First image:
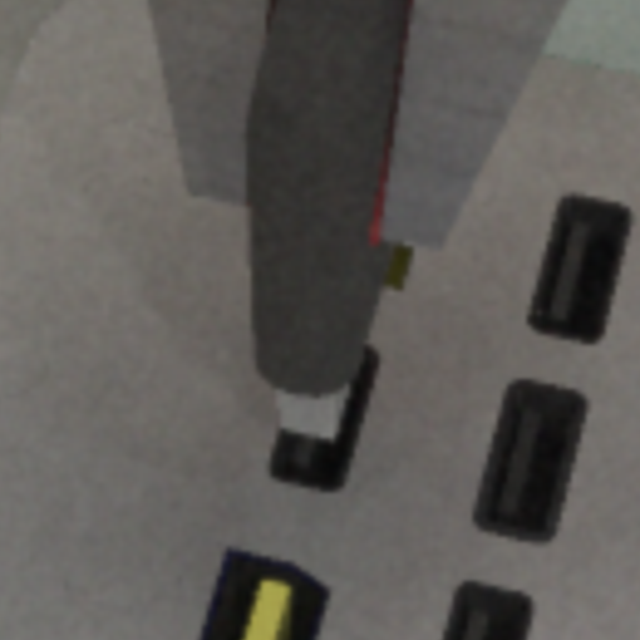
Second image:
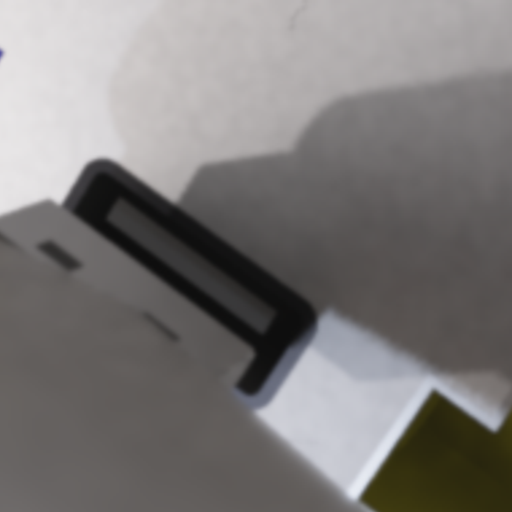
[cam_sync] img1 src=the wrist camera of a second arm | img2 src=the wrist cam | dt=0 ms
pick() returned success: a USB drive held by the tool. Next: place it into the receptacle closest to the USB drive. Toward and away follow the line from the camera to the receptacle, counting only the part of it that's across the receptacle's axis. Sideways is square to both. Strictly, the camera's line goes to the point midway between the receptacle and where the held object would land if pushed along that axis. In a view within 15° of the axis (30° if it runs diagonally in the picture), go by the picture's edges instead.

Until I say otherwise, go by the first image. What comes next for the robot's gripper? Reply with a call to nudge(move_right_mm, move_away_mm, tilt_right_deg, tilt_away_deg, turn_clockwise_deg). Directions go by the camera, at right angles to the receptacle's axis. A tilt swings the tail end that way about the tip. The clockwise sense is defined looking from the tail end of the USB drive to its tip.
nudge(0.0, 0.0, 0, 0, 0)
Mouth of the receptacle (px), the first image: (324, 412)
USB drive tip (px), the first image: (325, 370)
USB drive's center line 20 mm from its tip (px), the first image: (326, 240)
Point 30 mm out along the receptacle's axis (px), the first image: (326, 220)
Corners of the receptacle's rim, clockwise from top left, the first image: (314, 340), (373, 354), (335, 486), (274, 472)
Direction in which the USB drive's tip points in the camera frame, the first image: [0.01, 0.41, 0.91]
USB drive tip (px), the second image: (126, 309)
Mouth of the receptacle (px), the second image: (175, 281)
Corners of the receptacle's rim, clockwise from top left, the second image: (100, 166), (308, 318), (253, 401), (50, 247)
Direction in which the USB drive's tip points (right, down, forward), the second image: [0.46, -0.01, 0.89]
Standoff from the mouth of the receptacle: 0.72 cm
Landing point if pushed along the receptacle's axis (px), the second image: (176, 282)
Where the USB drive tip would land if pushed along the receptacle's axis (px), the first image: (325, 412)
